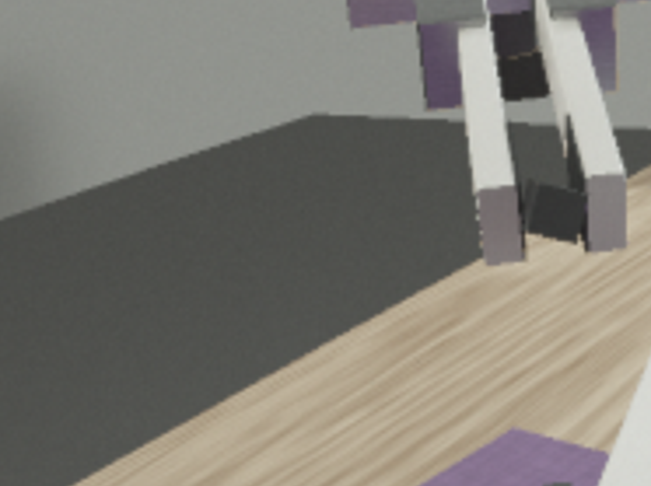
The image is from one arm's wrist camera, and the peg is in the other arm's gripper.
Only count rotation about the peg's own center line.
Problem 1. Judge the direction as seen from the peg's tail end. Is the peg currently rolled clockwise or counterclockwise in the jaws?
counterclockwise
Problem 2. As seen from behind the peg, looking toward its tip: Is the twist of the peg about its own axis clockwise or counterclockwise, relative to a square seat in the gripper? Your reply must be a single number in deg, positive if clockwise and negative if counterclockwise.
-20
